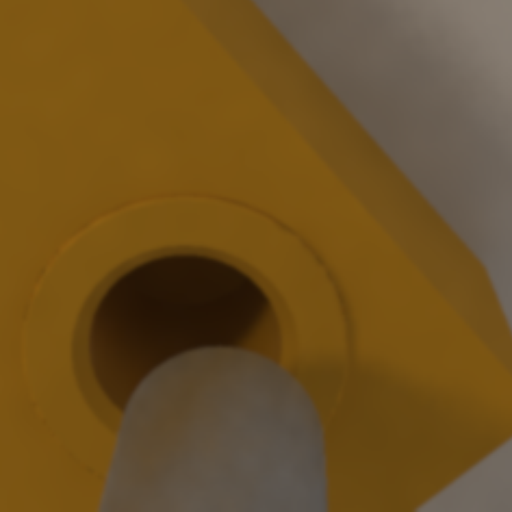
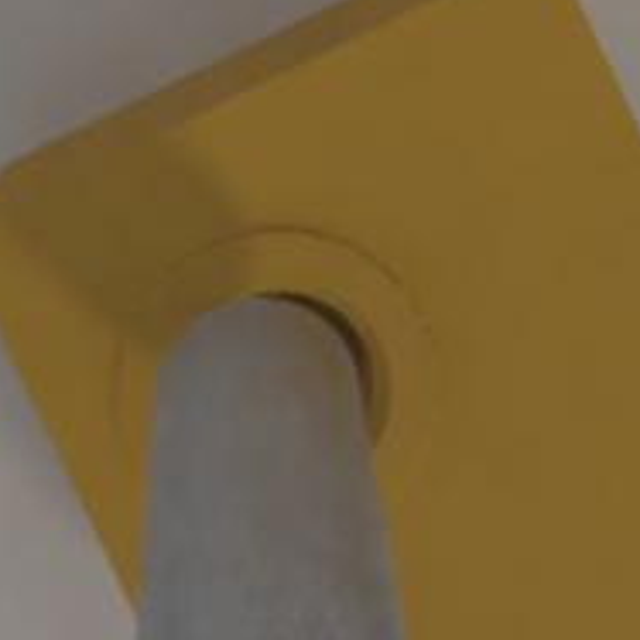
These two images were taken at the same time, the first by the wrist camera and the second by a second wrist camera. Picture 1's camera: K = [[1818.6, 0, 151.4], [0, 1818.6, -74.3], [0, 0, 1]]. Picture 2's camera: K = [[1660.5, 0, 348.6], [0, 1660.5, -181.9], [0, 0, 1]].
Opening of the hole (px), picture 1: [185, 352]
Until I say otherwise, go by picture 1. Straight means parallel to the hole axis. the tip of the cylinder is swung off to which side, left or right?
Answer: right
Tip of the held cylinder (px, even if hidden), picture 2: [256, 387]
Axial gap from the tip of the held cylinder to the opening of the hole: 13.9 mm
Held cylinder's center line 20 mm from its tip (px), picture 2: [261, 476]
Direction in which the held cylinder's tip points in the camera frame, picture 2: [-0.08, -0.13, 0.99]
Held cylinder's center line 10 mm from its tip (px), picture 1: [218, 473]
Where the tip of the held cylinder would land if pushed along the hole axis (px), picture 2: [255, 350]
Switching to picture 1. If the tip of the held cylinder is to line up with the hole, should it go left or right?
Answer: Left
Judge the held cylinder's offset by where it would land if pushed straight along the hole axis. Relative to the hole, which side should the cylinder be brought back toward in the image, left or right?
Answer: Left
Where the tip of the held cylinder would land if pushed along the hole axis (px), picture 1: [219, 385]
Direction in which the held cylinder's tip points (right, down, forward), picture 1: [0.08, -0.08, 0.99]
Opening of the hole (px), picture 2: [279, 392]
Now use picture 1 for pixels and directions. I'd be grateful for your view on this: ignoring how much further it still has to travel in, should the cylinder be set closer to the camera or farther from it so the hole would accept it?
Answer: closer
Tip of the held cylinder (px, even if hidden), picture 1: [221, 440]
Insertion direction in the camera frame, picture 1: [0.02, -0.21, 0.98]
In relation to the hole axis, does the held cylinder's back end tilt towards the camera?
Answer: Yes
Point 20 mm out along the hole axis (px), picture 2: [283, 451]
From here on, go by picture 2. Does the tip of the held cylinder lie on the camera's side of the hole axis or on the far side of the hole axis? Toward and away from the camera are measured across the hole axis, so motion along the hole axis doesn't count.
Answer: Camera's side
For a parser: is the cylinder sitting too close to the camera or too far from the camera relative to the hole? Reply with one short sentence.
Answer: It is too close to the camera.
